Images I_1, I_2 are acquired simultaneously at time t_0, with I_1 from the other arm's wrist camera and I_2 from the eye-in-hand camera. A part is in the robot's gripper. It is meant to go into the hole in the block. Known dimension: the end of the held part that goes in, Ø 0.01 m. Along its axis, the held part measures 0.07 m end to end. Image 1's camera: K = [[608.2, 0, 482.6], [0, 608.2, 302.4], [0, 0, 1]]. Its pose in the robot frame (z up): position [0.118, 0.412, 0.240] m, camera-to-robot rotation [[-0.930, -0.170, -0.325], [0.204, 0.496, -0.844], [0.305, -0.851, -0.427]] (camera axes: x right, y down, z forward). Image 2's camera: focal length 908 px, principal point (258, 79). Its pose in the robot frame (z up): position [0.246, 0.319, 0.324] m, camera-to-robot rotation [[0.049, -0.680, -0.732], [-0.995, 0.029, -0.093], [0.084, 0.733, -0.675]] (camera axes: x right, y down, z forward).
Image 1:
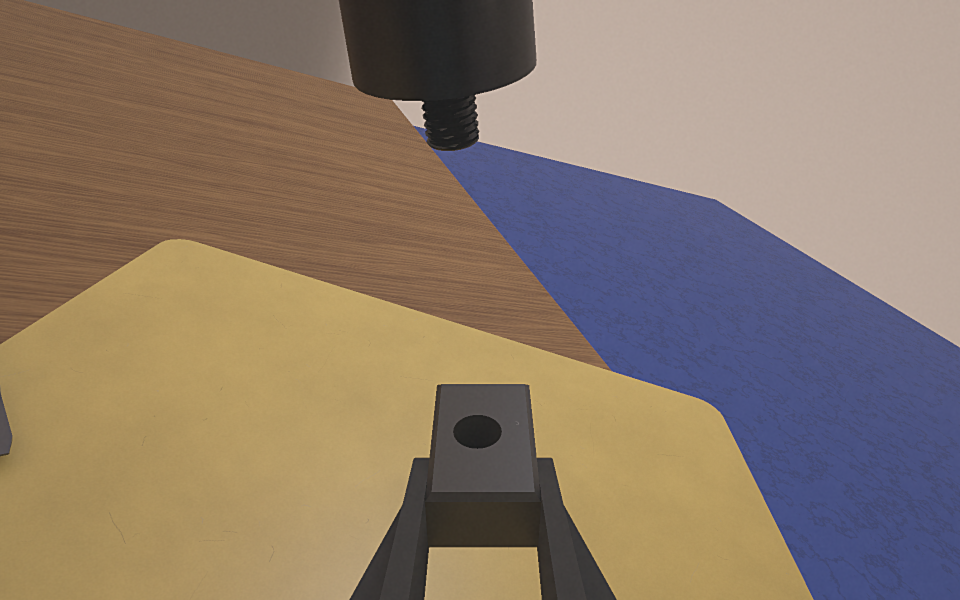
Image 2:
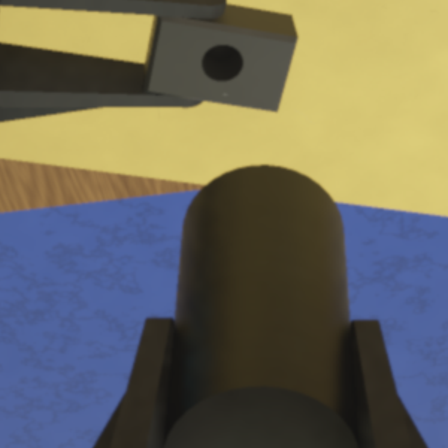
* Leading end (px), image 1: (453, 140)
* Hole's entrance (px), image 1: (477, 431)
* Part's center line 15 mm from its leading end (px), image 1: (443, 56)
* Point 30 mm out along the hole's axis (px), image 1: (476, 324)
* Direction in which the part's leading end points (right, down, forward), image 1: [0.08, 0.79, 0.61]
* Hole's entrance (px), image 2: (222, 63)
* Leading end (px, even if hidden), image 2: (263, 201)
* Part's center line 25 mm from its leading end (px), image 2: (262, 272)
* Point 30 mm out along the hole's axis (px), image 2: (228, 120)
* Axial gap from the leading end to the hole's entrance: 67.5 mm
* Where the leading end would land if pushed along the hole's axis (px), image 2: (240, 52)
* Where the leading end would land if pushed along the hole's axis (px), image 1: (460, 419)
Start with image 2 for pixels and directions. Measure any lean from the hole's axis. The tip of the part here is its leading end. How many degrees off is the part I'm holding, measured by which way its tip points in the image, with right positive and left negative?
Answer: 4.8°
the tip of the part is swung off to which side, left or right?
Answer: right
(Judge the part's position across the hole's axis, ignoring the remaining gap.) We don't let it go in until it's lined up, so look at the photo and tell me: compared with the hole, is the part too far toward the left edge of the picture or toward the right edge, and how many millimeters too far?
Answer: Toward the right edge, 5.3 mm
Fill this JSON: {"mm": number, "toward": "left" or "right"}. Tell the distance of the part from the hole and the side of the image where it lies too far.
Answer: {"mm": 5.3, "toward": "right"}
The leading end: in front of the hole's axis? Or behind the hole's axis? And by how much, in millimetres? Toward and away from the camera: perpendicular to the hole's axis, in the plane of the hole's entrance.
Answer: In front, 2.6 mm
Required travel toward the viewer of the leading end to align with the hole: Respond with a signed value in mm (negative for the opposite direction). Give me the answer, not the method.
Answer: -2.6
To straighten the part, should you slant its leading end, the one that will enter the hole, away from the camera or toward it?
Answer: toward
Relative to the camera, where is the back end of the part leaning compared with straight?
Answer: Toward the camera
